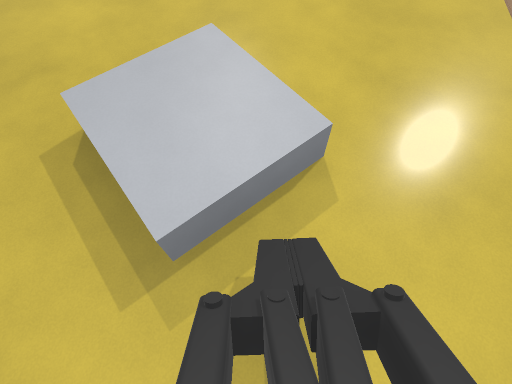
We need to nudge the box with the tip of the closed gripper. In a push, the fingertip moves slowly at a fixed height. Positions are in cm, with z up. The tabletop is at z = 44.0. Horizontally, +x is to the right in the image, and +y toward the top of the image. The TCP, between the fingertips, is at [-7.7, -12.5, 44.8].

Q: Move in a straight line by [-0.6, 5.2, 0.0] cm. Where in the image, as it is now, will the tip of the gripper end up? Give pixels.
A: [268, 137]

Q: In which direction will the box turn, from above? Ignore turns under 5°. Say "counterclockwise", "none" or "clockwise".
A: counterclockwise

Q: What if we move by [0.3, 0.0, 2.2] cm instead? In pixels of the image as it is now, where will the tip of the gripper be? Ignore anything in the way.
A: [302, 228]

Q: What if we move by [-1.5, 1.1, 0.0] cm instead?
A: [244, 225]
